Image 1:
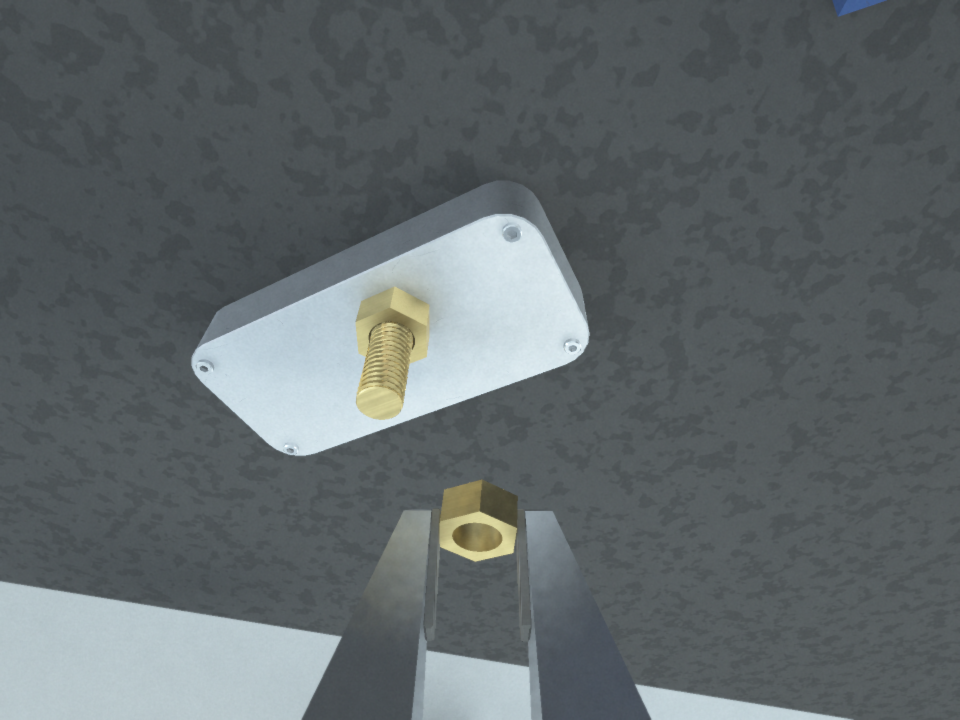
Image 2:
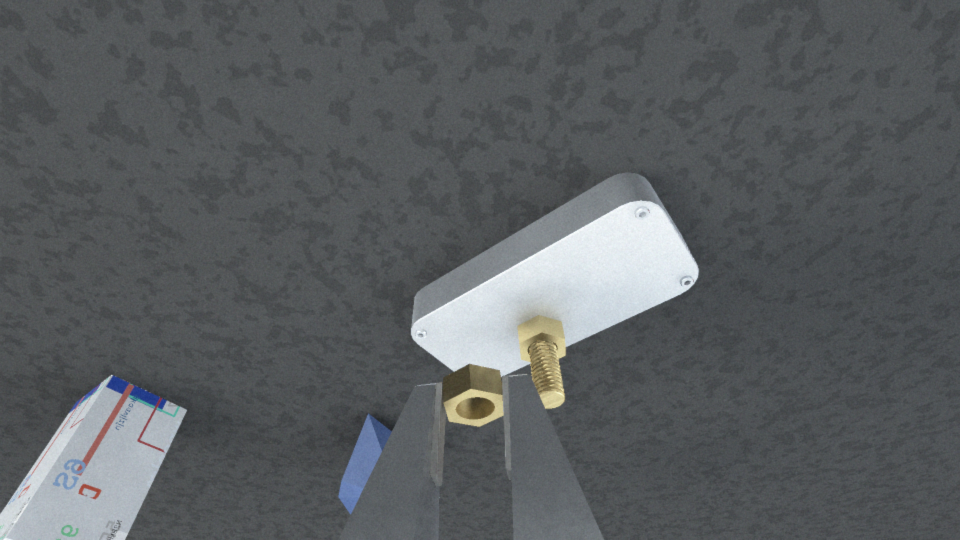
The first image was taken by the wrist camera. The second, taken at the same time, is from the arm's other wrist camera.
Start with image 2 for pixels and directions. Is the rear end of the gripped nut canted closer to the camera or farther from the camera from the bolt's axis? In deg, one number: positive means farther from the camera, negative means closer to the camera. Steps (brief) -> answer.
If it were straight, the gripped nut would be seen about 54° from end-on
It's seen about 54° from end-on
Its rear end leans 54 - 54 = 0°
Answer: 0
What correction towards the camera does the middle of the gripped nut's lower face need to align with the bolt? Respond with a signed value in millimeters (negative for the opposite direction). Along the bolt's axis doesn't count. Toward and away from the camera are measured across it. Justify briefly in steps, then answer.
Image 2: leading end at [473, 382], bolt at [550, 400]
Image 1: leading end at [479, 504], bolt at [379, 404]
Let g be the gap along the axis, d the offset away from image 2's camera, and s the offset to the right in image 2
s ≈ -22.6 mm
In image 2 it looks -7.3 mm out along the axis: 0.84 g + 0.54 d + 0.04 s = -7.3
In image 1 it looks 17.7 mm out along the axis: 0.72 g - 0.69 d + 0.12 s = 17.7
Solving: g = 6.8 mm, d = -22.5 mm
Answer: -22.5
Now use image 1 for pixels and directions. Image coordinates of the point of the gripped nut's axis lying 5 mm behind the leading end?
[478, 523]
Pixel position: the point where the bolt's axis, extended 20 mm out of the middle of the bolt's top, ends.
[363, 482]
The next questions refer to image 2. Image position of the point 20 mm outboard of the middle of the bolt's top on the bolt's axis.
[558, 459]
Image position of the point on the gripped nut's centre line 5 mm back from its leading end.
[474, 397]
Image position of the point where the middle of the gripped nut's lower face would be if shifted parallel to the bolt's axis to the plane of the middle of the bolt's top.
[473, 363]
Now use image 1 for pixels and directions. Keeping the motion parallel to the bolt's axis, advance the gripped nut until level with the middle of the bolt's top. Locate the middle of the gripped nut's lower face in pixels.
[480, 479]
